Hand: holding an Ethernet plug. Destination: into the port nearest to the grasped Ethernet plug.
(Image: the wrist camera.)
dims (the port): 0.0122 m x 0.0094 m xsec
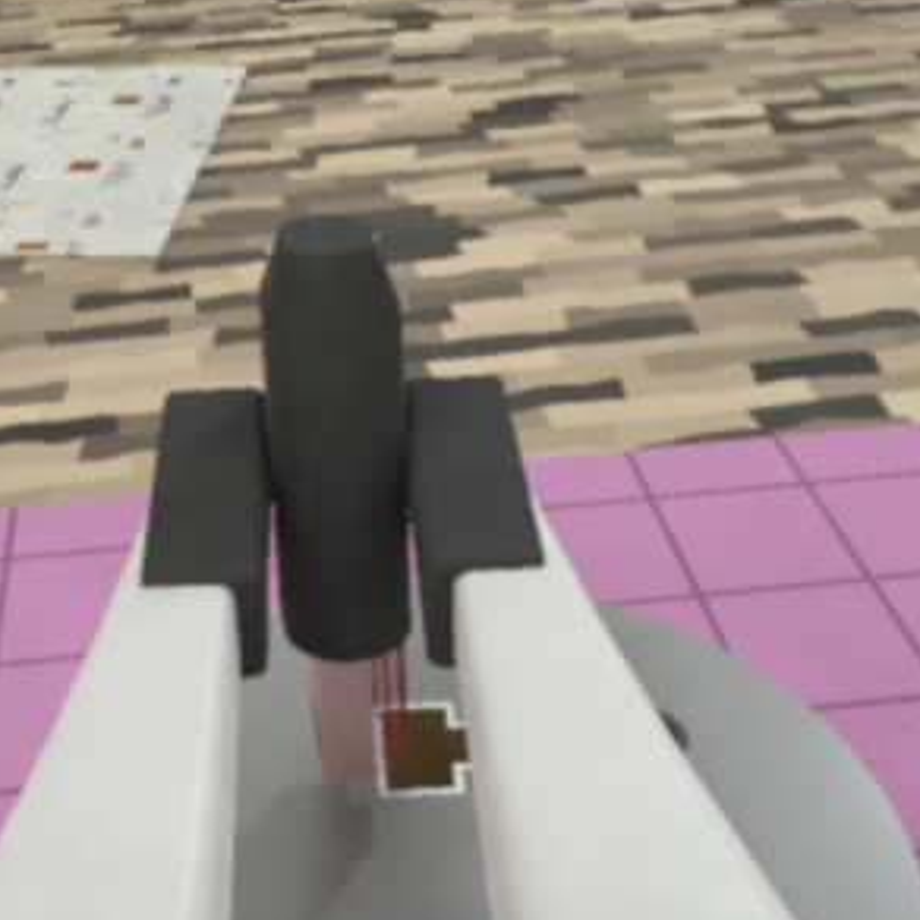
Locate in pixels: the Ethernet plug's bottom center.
(350, 743)
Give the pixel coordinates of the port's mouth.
(417, 747)
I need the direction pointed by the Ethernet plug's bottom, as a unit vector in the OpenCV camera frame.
[0.05, 0.94, 0.34]
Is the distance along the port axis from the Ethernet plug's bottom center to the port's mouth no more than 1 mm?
No
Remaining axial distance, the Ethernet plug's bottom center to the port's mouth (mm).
5 mm
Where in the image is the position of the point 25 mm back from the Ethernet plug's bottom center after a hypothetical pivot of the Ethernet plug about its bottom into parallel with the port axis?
(340, 539)
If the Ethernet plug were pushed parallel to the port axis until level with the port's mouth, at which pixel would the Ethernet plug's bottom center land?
(352, 782)
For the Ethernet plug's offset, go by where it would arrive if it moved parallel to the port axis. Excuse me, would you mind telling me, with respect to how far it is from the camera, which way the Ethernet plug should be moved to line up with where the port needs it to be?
Farther from the camera
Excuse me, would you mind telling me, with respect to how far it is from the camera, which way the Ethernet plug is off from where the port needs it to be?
Too near the camera
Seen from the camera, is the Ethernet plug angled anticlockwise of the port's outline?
Yes
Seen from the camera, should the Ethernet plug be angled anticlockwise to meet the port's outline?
No
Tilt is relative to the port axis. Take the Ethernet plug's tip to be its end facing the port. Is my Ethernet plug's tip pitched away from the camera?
No.
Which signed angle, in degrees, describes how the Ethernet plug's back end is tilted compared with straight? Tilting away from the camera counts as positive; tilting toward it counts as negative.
+6.6°
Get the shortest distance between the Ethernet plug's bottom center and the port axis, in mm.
8
